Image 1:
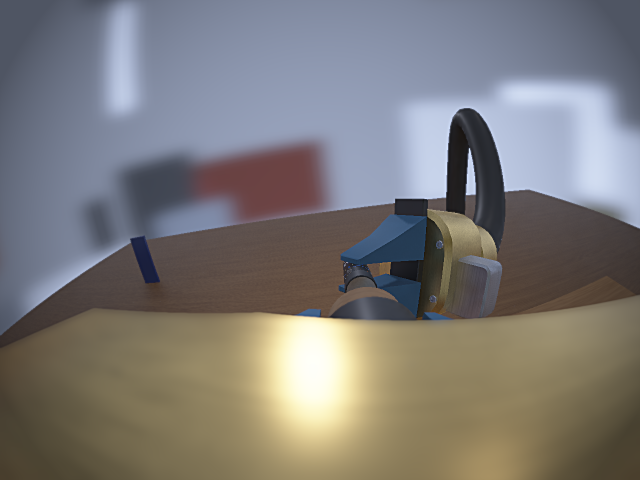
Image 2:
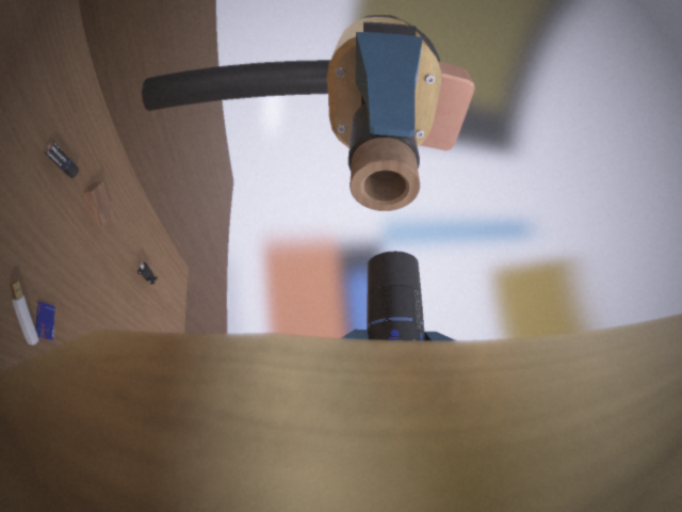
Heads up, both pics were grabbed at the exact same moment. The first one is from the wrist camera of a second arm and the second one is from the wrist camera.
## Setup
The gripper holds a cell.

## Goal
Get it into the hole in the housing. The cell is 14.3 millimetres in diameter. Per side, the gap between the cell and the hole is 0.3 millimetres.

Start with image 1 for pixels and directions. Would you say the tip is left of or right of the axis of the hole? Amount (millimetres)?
1.5 mm right
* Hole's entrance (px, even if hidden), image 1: [365, 323]
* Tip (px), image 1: [361, 291]
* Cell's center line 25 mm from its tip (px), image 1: [357, 276]
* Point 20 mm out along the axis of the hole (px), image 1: [360, 302]
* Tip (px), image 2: [392, 264]
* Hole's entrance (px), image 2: [385, 188]
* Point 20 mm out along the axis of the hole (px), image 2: [386, 234]
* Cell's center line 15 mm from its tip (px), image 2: [395, 315]
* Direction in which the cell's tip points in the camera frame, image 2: [0.04, -0.83, 0.55]
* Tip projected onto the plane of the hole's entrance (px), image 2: [389, 186]
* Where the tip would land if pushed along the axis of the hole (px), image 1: [369, 319]
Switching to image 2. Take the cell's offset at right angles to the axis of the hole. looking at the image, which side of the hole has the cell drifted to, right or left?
right
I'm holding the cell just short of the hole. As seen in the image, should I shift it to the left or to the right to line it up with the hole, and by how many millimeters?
To the left, 1.6 mm
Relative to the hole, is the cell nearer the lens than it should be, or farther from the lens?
Nearer
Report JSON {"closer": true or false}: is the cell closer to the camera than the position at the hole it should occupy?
{"closer": true}
